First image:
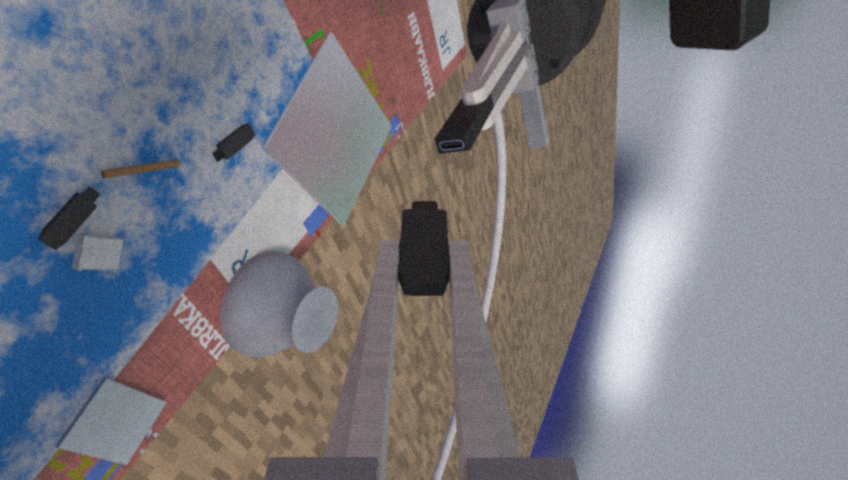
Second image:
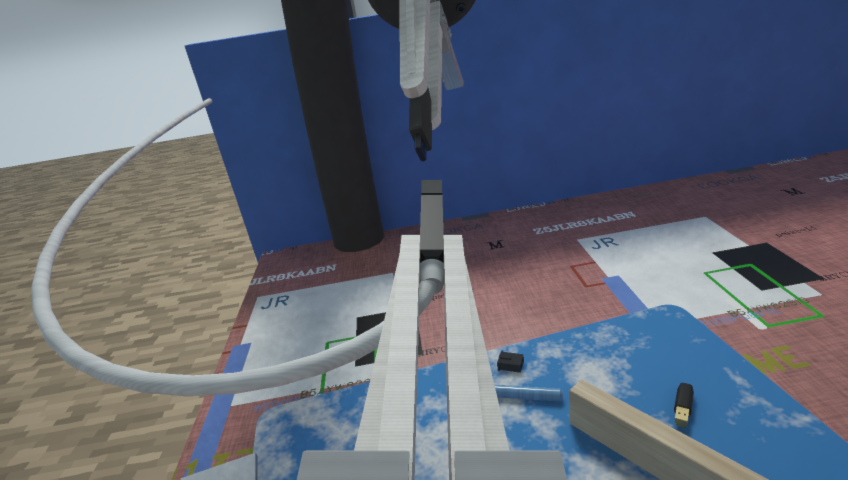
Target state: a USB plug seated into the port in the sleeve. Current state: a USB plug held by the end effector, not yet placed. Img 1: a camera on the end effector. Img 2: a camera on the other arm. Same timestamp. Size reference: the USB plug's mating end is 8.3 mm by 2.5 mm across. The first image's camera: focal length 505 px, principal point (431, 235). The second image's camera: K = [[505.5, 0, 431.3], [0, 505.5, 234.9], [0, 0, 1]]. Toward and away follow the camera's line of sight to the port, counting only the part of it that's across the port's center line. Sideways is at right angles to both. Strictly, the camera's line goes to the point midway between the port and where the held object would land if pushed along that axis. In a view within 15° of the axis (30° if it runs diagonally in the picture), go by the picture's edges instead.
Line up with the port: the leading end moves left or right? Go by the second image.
Right
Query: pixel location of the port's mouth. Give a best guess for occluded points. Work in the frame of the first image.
(451, 145)
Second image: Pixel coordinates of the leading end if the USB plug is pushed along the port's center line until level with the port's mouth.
(418, 197)
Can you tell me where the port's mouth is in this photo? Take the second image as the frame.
(431, 196)
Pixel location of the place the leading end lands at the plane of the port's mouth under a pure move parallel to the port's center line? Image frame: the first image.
(453, 155)
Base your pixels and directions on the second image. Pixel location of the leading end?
(420, 154)
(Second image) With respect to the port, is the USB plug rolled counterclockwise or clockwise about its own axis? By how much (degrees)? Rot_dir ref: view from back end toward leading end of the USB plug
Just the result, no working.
18° clockwise
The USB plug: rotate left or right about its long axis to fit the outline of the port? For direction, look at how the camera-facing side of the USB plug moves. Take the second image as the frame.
Right
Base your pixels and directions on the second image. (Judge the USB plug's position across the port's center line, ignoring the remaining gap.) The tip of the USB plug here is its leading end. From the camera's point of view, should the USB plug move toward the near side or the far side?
Toward the near side.
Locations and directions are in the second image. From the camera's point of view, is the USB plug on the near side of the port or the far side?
The far side.
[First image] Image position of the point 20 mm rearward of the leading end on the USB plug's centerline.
(424, 241)
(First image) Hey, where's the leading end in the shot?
(424, 203)
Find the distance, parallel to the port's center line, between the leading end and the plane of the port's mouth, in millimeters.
30.3 mm
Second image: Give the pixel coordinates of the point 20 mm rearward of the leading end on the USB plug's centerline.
(420, 116)
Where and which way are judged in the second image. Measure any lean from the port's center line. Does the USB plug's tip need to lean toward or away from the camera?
It needs to lean toward the camera.
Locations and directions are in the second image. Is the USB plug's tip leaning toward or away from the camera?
It's leaning away from the camera.
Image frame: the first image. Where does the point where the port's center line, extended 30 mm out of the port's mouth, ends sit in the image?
(422, 192)
